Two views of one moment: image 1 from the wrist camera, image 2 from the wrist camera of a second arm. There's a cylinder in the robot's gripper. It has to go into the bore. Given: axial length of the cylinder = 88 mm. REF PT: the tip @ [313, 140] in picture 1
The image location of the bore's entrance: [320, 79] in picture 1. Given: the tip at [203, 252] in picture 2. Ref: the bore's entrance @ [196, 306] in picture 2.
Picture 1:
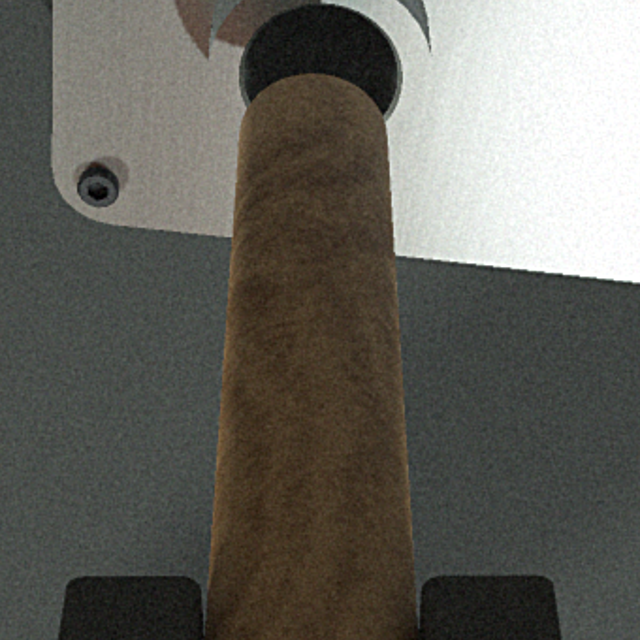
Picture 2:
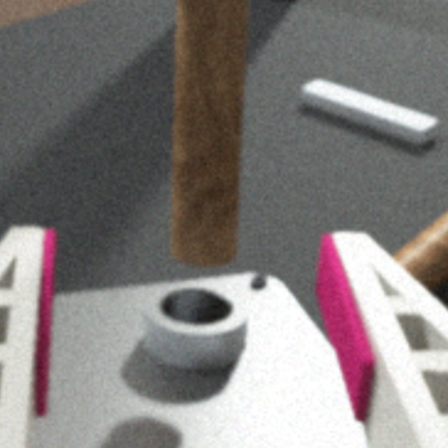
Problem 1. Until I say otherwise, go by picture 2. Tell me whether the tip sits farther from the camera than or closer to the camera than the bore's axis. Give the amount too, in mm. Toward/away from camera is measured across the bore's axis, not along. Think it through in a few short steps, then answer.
Picture 2: tip at [203, 252], bore at [196, 306]
Picture 1: tip at [313, 140], bore at [320, 79]
Let g be the gap along the axis, d the offset away from picture 2's camera, and s the offset to the right in picture 2
s ≈ 1.3 mm
In picture 2 it looks 12.0 mm out along the axis: 0.87 g + 0.49 d = 12.0
In picture 1 it looks 5.9 mm out along the axis: 0.49 g + 0.79 d - 0.38 s = 5.9
Solving: g = 14.2 mm, d = -0.7 mm
Answer: closer, 0.7 mm
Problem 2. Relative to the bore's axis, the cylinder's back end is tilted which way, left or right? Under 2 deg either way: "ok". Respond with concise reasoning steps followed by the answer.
Tip at [203, 252]
50 mm back along its center line: [211, 37]
If it were straight, that would be at [210, 37]
The difference has a component of 0.6 px right
At about 4.78 px/mm, that's 0.6 / 4.78 = 0.1 mm
Its back end leans asin(0.1 / 50) = 0° that way
Answer: ok
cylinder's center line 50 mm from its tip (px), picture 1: [312, 494]
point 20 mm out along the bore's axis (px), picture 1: [321, 184]
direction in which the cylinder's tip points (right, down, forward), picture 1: [-0.03, -0.70, 0.72]
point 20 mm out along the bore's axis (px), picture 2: [198, 227]
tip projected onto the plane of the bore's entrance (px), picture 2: [201, 308]
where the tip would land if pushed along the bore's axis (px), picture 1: [313, 68]
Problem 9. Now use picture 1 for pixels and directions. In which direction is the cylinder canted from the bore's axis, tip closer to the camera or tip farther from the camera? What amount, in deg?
0 deg
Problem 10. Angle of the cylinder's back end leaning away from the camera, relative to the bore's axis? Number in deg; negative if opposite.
0
